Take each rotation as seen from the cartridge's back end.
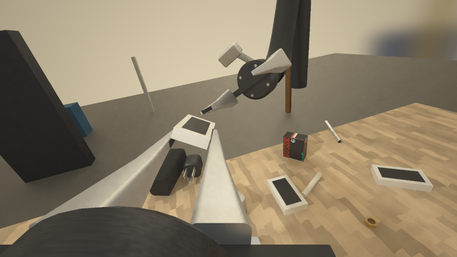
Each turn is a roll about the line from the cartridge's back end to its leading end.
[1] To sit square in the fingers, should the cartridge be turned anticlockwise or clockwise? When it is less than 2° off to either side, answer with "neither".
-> anticlockwise
